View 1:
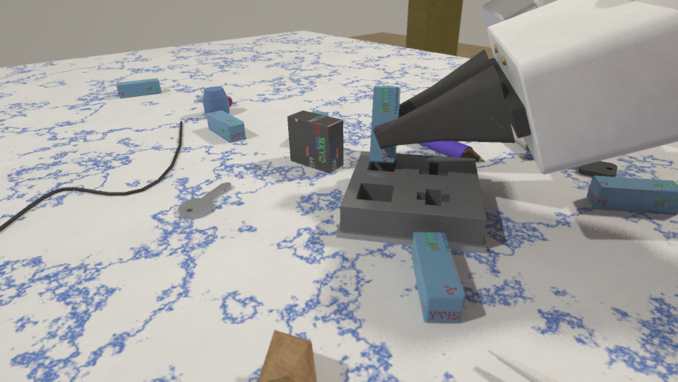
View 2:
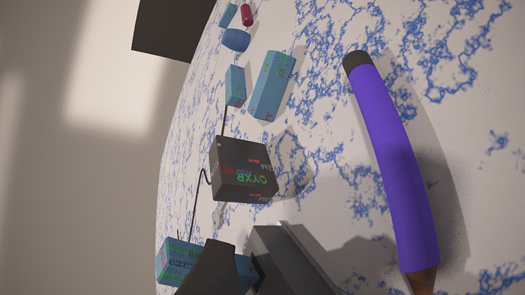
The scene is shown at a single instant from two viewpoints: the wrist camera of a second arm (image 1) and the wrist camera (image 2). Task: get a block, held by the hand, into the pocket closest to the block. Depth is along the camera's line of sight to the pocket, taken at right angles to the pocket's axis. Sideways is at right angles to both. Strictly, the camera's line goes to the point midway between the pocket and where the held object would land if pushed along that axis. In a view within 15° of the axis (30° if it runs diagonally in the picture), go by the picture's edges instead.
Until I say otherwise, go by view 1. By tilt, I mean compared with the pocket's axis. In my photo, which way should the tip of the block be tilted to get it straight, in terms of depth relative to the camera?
Away from the camera
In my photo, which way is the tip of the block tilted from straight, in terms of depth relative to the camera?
Toward the camera
